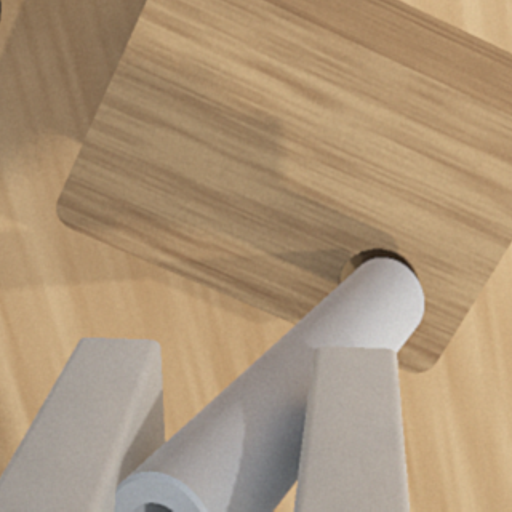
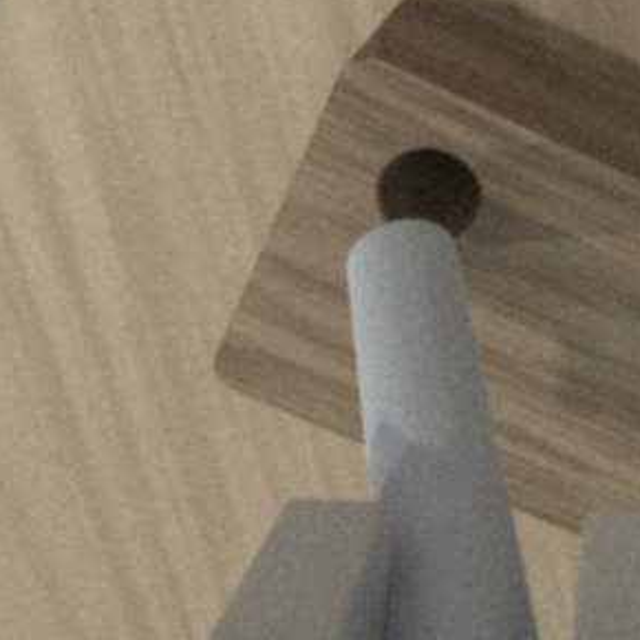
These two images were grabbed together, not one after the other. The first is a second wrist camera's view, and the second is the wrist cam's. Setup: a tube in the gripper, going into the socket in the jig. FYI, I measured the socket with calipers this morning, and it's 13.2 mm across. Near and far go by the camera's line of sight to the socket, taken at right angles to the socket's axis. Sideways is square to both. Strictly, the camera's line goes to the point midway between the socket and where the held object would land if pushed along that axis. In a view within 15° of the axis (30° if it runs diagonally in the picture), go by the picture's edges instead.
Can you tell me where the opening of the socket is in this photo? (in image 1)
(377, 283)

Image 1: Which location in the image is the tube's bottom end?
(386, 298)

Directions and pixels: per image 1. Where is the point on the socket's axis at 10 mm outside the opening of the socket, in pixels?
(376, 323)

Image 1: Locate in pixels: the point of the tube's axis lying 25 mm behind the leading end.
(324, 364)

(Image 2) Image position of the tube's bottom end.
(402, 260)

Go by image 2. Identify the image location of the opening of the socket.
(429, 197)

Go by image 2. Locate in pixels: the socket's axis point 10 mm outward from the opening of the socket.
(410, 235)

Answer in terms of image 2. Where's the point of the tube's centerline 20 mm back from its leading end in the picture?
(423, 393)

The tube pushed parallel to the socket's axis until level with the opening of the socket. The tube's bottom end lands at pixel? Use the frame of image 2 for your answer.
(419, 224)

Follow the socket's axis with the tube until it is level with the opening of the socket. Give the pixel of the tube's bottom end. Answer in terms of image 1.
(386, 264)

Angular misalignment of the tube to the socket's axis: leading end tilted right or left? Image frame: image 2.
left

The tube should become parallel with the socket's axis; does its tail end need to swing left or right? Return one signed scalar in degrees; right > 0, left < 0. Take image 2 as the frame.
-24

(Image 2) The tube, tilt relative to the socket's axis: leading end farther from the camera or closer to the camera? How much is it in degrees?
7° closer

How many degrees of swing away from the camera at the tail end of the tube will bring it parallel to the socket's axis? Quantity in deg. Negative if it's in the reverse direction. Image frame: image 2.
-7

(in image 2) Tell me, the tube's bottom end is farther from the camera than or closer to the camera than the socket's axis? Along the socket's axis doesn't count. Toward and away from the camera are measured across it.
farther

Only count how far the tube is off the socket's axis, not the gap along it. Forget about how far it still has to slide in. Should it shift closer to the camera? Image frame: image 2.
Yes

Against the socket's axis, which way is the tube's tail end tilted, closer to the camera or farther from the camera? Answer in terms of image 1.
closer

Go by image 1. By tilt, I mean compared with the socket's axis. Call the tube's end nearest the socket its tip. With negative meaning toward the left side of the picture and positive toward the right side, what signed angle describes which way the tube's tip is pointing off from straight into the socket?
+19°

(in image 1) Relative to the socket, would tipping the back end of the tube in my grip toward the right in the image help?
Yes
